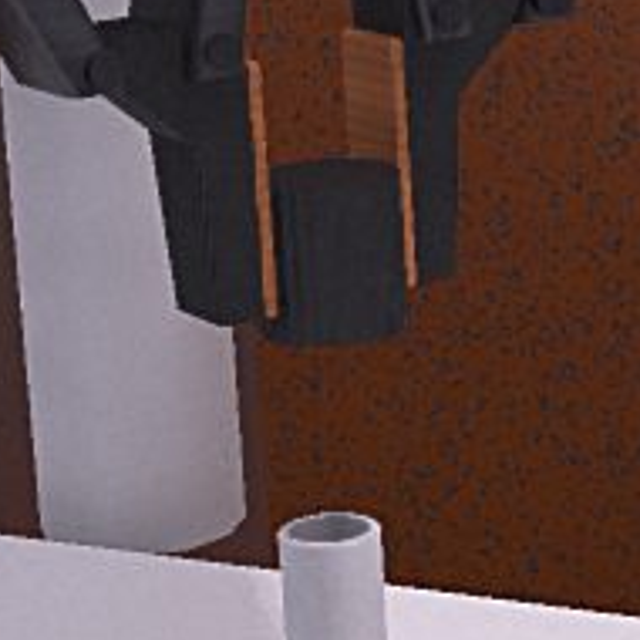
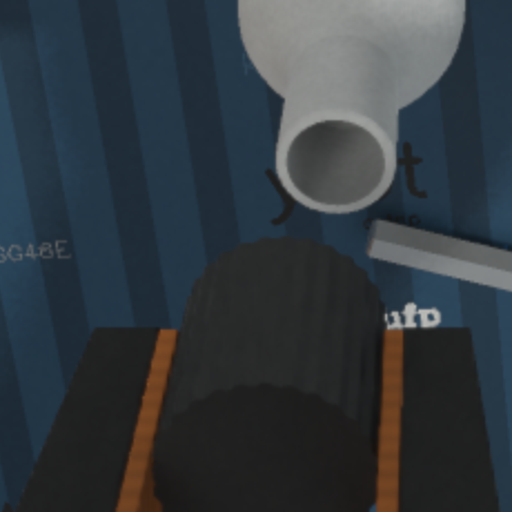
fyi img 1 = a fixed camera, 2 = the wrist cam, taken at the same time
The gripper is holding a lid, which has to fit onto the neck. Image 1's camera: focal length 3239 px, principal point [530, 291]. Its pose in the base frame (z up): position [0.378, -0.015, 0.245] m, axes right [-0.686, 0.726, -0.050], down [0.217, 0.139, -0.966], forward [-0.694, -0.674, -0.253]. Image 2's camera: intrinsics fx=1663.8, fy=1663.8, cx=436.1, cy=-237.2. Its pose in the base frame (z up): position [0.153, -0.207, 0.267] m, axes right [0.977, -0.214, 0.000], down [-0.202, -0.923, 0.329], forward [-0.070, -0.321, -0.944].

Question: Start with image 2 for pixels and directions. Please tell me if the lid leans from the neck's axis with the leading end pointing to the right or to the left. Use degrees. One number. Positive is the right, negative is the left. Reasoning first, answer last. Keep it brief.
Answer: Leading end at [285, 321]
10 mm back along its center line: [275, 397]
If it were straight, that would be at [275, 397]
The difference has a component of 0.0 px to the right
At about 11.76 px/mm, that's 0.0 / 11.76 = 0.0 mm
Its rear end leans asin(0.0 / 10) = 0° that way
Final answer: 0
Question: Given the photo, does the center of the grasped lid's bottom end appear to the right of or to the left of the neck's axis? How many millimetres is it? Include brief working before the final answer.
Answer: Leading end at [285, 321], neck at [335, 163]
Gap along the axis ≈ 25.4 mm
Pushed straight on, it lands at [306, 166]
Its miss has a component of 28.6 px to the left
Scale that way ≈ 9.51 px/mm
Offset = 28.6 / 9.51 = 3.0 mm
Final answer: 3.0 mm left
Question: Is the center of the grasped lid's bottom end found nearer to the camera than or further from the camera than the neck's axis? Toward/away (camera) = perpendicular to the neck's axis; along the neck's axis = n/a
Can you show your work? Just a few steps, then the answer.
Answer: Image 2: leading end at [285, 321], neck at [335, 163]
Image 1: leading end at [335, 327], neck at [329, 529]
Let g be the gap along the axis, d the offset away from image 2's camera, and s the offset to the right in image 2
s ≈ -3.0 mm
In image 2 it looks 14.4 mm out along the axis: 0.54 g + 0.84 d + 0.01 s = 14.4
In image 1 it looks 24.6 mm out along the axis: 0.95 g + 0.3 d - 0.12 s = 24.6
Solving: g = 25.2 mm, d = 1.0 mm
Final answer: further
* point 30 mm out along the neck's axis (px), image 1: [312, 295]
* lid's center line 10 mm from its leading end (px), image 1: [330, 248]
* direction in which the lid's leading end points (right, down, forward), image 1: [0.05, 0.97, 0.25]
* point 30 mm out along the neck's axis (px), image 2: [316, 352]
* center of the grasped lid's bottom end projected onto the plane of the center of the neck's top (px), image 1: [348, 522]
